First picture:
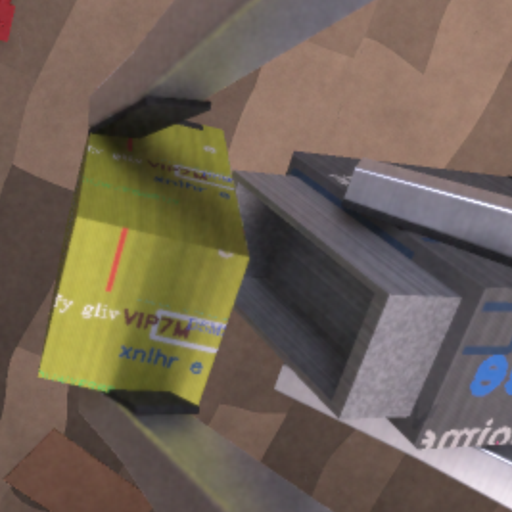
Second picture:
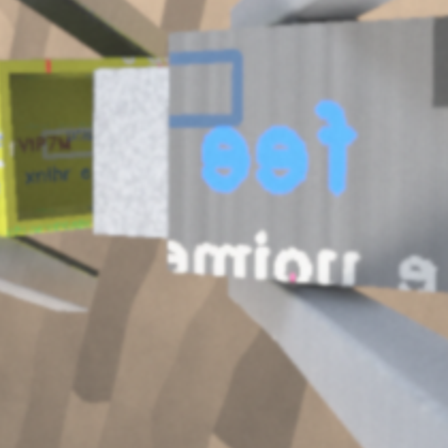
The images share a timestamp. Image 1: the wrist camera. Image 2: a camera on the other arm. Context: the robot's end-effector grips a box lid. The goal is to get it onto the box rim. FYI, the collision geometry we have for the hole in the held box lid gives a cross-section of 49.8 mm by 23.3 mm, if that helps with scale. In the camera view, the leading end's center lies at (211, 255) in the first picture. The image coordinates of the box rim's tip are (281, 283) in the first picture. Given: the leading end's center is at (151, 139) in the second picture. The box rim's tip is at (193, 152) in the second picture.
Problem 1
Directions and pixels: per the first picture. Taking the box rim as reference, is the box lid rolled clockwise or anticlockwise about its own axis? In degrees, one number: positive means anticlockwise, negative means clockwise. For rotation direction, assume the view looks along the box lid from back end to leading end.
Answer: -4
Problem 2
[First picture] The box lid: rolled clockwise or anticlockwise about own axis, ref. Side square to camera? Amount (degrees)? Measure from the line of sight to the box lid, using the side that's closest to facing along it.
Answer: clockwise, 25°
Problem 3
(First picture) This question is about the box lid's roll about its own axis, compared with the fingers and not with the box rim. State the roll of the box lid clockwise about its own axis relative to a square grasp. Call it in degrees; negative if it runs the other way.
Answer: 27
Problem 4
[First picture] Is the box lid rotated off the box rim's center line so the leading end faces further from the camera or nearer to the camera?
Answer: nearer
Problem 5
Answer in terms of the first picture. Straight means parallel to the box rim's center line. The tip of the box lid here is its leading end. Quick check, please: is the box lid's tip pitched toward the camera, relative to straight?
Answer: Yes
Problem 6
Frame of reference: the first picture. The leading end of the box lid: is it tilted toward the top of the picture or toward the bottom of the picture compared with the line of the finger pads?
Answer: down
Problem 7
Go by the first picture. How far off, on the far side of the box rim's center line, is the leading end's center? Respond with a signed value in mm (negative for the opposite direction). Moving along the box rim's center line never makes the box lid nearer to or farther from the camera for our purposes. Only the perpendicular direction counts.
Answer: 4
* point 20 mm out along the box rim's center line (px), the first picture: (182, 279)
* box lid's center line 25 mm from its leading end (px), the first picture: (70, 222)
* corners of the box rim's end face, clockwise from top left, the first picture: (232, 169), (389, 294), (338, 419), (200, 274)
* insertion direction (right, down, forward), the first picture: [0.89, 0.03, 0.46]
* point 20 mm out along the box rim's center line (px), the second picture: (95, 151)
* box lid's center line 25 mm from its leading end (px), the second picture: (85, 140)
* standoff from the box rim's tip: 12 mm
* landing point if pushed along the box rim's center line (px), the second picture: (211, 139)
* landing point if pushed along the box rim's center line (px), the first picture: (269, 258)
